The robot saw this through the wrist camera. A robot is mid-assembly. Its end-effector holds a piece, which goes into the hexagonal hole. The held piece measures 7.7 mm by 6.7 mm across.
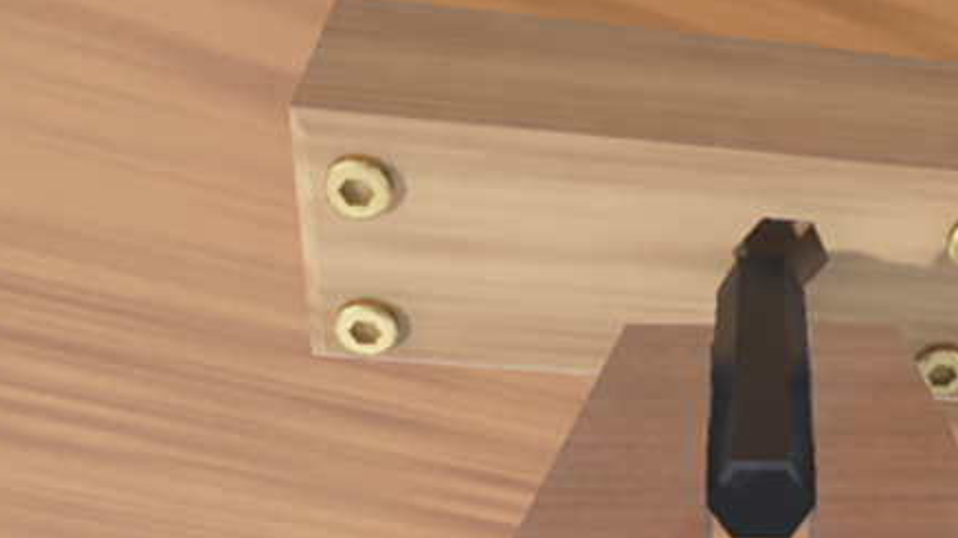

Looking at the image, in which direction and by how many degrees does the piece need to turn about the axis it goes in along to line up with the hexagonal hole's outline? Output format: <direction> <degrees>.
clockwise 8

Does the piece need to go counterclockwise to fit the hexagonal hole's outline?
No

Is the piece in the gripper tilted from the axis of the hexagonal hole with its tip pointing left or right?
Right

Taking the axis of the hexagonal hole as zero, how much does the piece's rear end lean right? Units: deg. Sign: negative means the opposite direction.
-3

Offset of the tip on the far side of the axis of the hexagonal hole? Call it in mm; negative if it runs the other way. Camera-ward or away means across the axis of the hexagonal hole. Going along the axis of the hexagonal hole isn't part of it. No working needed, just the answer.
2.1

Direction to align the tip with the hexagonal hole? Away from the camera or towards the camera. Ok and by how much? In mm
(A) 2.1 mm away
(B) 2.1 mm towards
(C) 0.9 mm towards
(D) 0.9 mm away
B

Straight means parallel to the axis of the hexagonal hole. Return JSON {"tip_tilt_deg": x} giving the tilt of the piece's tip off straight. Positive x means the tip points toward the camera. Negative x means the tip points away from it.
{"tip_tilt_deg": -9}

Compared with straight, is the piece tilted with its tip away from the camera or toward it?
It's tilted with its tip away from the camera.

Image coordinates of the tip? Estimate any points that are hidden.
(760, 288)

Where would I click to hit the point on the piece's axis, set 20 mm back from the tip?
(760, 407)

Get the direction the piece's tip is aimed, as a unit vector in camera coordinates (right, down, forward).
[0.00, -0.53, 0.85]

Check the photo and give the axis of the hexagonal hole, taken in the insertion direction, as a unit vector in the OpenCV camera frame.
[-0.06, -0.65, 0.76]

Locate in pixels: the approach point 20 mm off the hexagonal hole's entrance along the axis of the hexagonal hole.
(800, 403)

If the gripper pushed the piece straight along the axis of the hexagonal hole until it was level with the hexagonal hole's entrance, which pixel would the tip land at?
(759, 278)
